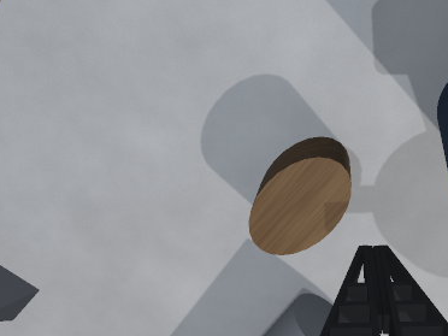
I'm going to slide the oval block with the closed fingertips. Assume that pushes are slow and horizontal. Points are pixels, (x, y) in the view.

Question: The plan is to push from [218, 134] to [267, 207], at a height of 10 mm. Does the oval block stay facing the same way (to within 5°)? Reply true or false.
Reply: false
